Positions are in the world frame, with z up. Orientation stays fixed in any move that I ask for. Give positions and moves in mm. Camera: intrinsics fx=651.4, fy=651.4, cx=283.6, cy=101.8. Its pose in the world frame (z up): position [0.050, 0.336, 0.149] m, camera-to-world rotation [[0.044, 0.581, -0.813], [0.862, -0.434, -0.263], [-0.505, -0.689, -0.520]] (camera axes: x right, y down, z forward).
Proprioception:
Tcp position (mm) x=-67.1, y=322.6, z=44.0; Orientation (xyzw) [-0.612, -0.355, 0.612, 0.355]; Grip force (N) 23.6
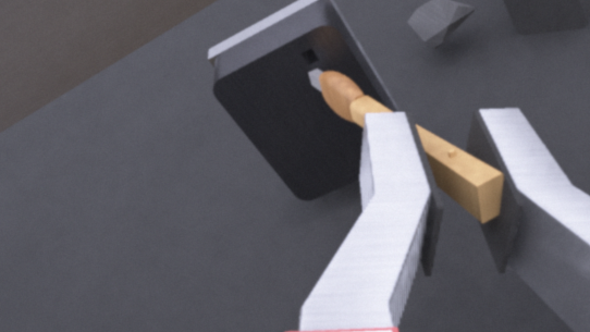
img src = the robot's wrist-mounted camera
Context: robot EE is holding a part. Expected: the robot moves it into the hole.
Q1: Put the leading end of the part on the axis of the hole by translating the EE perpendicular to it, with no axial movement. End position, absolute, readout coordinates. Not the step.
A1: x=-67.1, y=324.9, z=49.9

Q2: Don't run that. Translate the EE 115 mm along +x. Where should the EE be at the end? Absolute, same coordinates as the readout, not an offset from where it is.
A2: x=47.9, y=322.6, z=44.0
